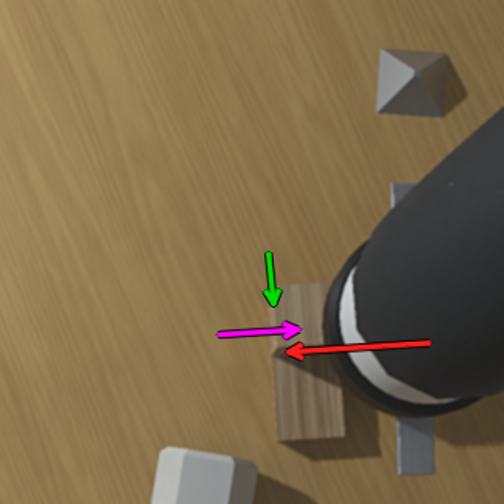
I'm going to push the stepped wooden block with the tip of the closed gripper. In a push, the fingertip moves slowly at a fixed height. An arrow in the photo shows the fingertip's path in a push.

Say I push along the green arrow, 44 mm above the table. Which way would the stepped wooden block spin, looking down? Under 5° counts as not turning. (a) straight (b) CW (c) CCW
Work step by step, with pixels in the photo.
The push goes from [268, 253] to [273, 303].
In the photo, it goes mostly down.
The center of mass is at [306, 340]. Projected to the push's height, it's at [308, 336].
The push's line passes left of the center of mass.
Pushing down, left of the center of mass, turns it counterclockwise.
Answer: c
